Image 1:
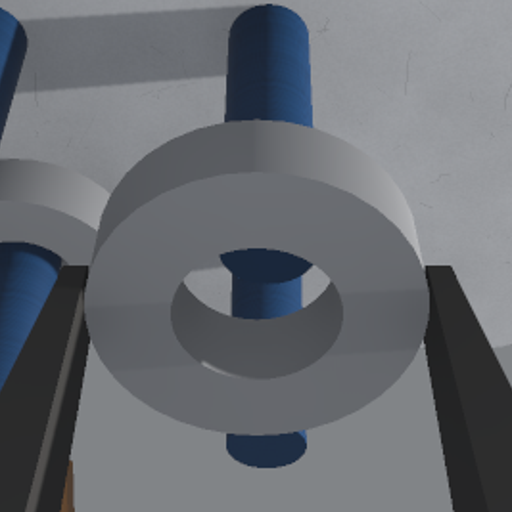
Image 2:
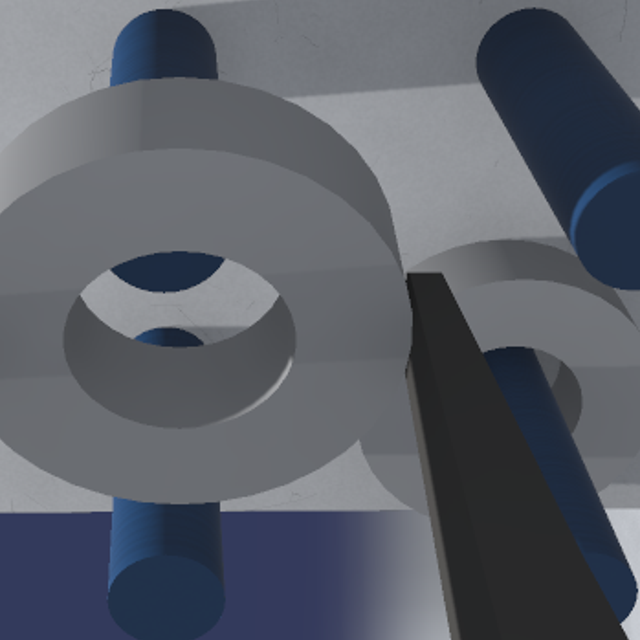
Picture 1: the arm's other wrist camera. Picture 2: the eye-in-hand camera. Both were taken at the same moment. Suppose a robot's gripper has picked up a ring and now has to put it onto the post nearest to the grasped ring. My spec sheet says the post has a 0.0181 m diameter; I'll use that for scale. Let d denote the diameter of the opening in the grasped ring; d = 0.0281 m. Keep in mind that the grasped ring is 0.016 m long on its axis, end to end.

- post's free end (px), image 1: [268, 250]
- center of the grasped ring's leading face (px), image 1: [256, 258]
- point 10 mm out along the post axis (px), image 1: [268, 291]
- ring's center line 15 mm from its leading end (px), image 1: [256, 314]
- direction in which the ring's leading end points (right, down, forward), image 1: [0.00, -0.61, 0.80]
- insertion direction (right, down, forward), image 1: [0.01, -0.72, 0.69]
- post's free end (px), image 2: [163, 233]
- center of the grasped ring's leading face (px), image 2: [179, 265]
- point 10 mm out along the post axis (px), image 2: [163, 269]
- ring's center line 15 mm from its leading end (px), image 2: [179, 340]
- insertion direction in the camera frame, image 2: [-0.01, -0.48, 0.88]
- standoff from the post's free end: 4.4 mm
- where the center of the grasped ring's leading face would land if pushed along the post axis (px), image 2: [179, 249]
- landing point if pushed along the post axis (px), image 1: [257, 240]
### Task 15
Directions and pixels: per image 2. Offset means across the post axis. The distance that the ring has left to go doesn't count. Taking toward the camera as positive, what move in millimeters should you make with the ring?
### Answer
2.4 mm
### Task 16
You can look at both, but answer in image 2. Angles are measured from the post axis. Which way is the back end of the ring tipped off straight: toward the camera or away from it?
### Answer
The back end is tipped away from the camera.
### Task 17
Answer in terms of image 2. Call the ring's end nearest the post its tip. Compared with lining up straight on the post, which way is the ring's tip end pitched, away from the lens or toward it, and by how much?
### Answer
Toward the lens, 9°
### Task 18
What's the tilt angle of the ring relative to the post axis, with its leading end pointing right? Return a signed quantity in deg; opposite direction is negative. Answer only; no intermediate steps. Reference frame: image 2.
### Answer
1
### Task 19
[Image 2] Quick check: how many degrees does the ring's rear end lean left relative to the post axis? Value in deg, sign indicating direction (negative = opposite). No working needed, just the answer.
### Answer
1
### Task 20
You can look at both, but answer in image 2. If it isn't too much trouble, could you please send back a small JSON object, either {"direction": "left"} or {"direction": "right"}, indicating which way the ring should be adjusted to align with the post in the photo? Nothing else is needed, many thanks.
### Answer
{"direction": "left"}
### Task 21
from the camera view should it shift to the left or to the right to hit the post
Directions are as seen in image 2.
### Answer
to the left
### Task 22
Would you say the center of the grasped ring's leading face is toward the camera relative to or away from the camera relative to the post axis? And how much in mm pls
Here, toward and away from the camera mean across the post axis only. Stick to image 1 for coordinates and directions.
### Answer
toward, 2.4 mm
